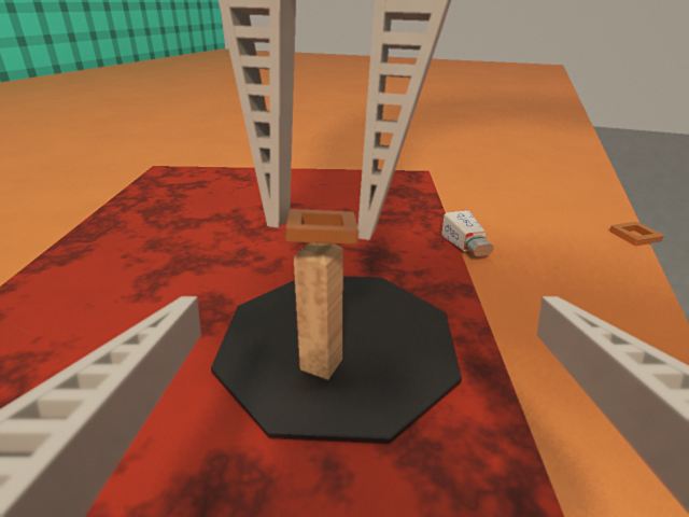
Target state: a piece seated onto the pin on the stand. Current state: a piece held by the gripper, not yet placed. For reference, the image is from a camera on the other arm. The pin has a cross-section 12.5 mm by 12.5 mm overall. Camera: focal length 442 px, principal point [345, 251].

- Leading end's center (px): [321, 232]
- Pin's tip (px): [318, 247]
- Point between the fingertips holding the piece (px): [321, 228]
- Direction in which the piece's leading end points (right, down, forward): [-0.07, 0.94, 0.35]
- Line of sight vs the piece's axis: 72°
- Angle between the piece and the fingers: 1°
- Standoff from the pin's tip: 8 mm
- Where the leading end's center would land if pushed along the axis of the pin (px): [322, 254]
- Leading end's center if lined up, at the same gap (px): [317, 225]
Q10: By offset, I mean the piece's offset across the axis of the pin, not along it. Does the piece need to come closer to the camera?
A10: No.
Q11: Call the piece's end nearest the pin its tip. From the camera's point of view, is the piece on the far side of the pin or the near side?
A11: The near side
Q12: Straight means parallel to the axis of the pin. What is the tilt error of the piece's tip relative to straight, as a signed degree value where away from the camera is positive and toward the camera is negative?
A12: -9°
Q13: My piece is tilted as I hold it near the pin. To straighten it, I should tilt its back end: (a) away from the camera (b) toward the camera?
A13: b
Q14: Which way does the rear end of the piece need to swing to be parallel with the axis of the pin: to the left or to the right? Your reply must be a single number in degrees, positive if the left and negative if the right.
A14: +4
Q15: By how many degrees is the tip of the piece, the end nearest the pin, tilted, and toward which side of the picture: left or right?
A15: 4° to the left
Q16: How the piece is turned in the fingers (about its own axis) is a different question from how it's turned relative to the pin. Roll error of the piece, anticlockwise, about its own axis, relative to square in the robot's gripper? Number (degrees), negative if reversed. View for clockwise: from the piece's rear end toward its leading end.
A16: +17
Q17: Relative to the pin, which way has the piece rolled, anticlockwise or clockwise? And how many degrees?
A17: Anticlockwise, 29°
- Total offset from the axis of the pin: 5 mm
